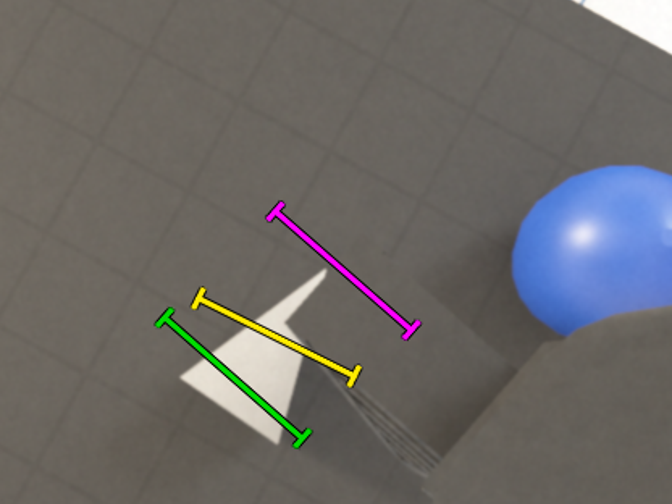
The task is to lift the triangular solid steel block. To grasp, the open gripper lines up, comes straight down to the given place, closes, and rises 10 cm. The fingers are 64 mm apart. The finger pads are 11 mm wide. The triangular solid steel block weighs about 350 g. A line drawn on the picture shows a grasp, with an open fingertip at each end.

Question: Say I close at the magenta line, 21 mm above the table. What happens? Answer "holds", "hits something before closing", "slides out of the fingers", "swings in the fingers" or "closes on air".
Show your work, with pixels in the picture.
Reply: Open fingertips: [275, 211] and [411, 330]
Way in: clear.
Between the pads: nothing. They close 3 mm to the side of it.
Answer: closes on air
